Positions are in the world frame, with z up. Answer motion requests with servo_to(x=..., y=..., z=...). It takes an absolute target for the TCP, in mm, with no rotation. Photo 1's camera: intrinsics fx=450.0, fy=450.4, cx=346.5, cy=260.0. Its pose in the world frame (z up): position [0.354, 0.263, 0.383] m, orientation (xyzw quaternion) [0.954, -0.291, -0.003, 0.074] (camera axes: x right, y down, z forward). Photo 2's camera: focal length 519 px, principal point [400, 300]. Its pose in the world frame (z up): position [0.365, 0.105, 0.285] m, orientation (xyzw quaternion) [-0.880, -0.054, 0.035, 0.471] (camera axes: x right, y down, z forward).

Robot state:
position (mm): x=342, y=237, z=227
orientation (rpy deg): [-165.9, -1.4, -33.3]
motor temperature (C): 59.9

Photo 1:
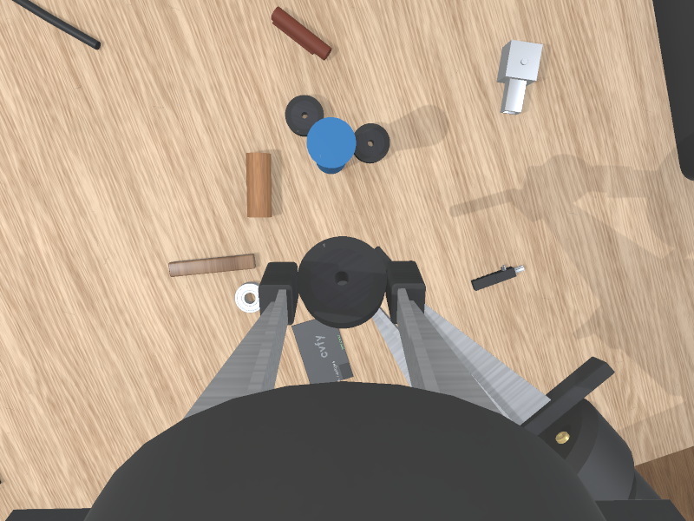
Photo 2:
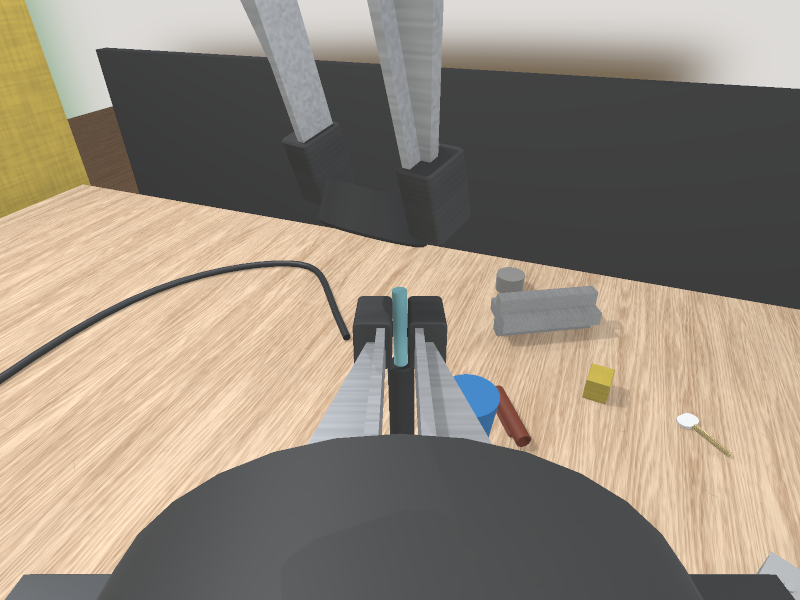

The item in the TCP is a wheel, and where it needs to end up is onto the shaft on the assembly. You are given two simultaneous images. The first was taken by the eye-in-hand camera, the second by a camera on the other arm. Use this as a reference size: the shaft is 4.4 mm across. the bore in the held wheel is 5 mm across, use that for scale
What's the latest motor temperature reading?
59.9 C
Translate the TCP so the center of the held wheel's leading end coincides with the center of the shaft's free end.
servo_to(x=349, y=236, z=210)
